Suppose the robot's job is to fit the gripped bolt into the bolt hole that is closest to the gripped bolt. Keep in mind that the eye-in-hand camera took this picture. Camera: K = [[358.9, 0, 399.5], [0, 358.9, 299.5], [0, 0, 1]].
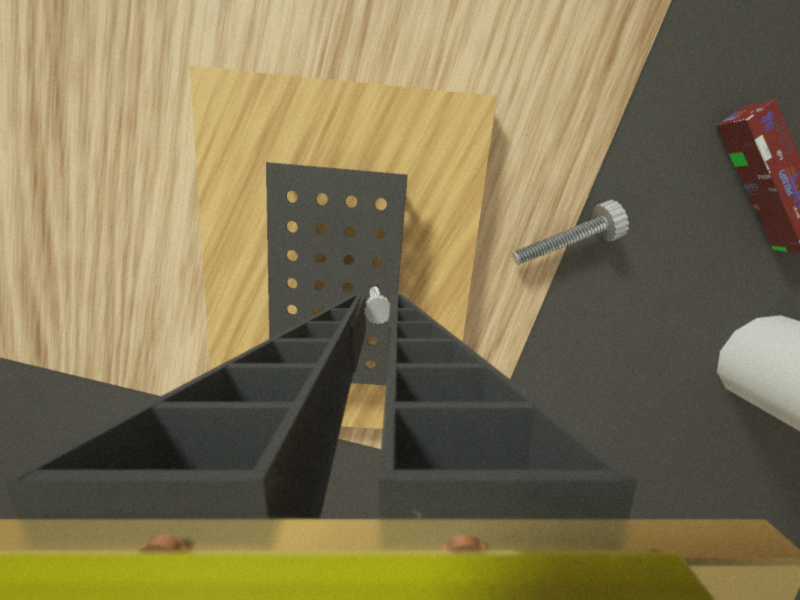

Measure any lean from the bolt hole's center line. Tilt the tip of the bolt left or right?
Right
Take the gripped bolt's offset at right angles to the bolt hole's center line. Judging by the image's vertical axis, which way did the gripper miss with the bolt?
Up
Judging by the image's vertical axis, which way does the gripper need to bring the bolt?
Down
